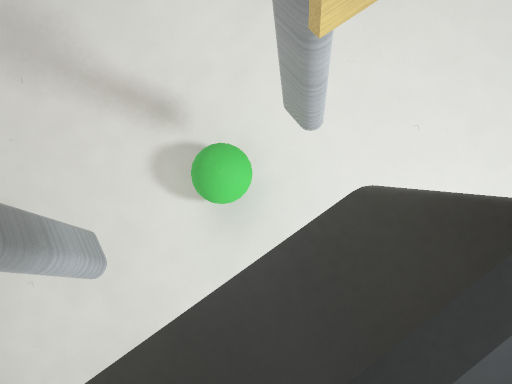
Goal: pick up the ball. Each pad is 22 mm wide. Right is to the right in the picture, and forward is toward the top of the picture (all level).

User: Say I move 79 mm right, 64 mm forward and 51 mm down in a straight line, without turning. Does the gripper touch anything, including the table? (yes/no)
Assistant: yes
